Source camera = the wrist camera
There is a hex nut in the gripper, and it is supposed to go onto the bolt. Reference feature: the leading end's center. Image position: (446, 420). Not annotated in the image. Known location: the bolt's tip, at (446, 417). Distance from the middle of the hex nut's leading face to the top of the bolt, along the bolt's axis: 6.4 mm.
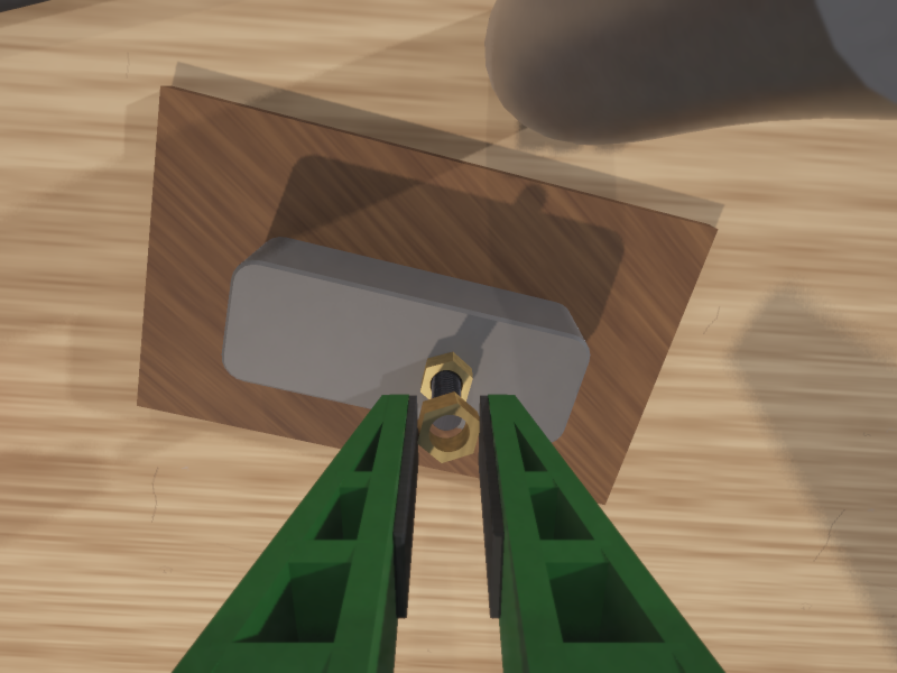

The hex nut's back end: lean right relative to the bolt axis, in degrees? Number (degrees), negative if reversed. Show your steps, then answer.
Leading end at (446, 420)
10 mm back along its center line: (452, 447)
If it were straight, that would be at (446, 451)
The difference has a component of 6.5 px right
At about 6.37 px/mm, that's 6.5 / 6.37 = 1.0 mm
Its back end leans asin(1.0 / 10) = 6° that way, so its leading end points left
So: 6
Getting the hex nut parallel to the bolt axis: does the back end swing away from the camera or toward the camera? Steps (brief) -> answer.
If it were straight, the hex nut would be seen about 29° from end-on
It's seen about 26° from end-on
Its back end leans 29 - 26 = 3° toward the camera, so its leading end points away from the camera
So: Away
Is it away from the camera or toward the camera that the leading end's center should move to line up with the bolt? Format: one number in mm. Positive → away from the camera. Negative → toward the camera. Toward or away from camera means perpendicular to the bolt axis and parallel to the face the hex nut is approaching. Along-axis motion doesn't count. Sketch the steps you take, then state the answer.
Leading end at (446, 420), bolt at (446, 417)
Gap along the axis ≈ 6.4 mm
Pushed straight on, it lands at (446, 402)
Its miss has a component of 14.6 px toward the camera
Scale that way ≈ 4.87 px/mm
Offset = 14.6 / 4.87 = 3.0 mm
So: 3.0
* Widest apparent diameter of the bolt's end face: 32 px
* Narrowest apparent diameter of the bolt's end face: 27 px
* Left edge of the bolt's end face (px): (430, 417)
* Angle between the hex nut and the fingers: 8°
